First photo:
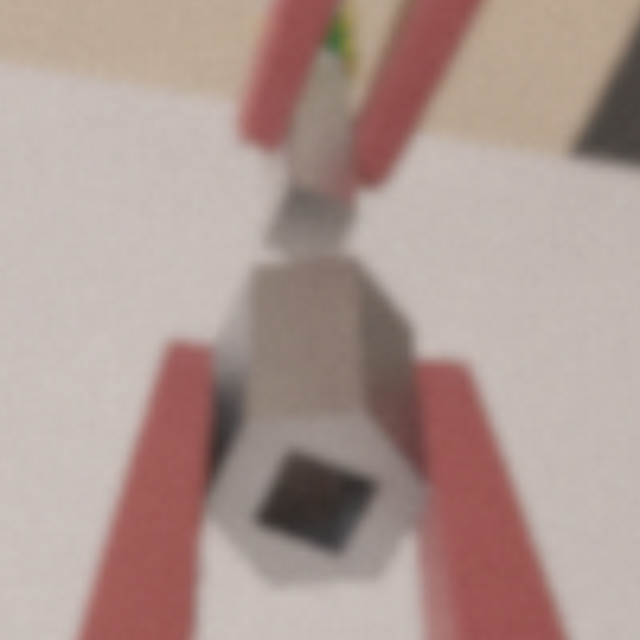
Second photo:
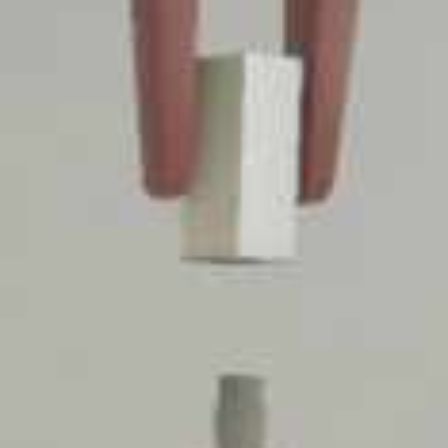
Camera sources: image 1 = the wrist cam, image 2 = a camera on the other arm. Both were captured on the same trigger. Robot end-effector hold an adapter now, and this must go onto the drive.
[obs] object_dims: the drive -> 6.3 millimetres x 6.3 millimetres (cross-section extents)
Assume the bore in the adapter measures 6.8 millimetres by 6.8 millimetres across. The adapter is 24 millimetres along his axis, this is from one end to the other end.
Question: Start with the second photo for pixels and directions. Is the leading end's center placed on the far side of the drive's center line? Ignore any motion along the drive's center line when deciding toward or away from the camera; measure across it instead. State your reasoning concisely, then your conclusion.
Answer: The second photo: leading end at [235, 262], drive at [241, 374]
The first photo: leading end at [312, 333], drive at [309, 228]
Let g be the gap along the axis, d the offset away from the second photo's camera, and s the offset to the right in the second photo
s ≈ -1.2 mm
In the second photo it looks 13.7 mm out along the axis: 1.0 g + 0.04 d = 13.7
In the first photo it looks 8.1 mm out along the axis: 0.44 g + 0.8 d - 0.42 s = 8.1
Solving: g = 13.6 mm, d = 2.0 mm
Answer: Yes

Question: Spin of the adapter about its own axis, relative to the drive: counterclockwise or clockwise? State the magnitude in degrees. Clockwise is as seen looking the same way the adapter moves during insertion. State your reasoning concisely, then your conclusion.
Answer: Across its leading end, its midline runs from [181, 261] to [290, 263]
Matched to the drive, that would run from [181, 261] to [290, 263]
So it's rolled about 0°
Answer: 0°

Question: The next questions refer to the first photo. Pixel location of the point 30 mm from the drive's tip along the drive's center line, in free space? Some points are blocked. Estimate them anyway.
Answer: [313, 417]

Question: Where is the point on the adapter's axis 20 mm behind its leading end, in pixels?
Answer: [315, 474]

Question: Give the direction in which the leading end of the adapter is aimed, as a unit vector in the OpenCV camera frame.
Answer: [0.12, -0.47, 0.87]

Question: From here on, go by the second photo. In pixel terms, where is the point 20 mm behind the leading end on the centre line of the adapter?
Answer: [241, 95]

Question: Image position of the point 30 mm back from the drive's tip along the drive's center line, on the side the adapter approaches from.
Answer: [249, 123]

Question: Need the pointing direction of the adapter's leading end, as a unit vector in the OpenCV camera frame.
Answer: [-0.02, 1.00, 0.07]

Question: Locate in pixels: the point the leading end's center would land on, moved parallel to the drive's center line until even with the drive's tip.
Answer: [232, 373]

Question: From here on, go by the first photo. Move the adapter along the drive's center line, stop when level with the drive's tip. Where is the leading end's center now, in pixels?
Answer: [311, 254]

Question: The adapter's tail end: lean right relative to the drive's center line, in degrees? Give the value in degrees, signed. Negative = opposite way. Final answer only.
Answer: 0
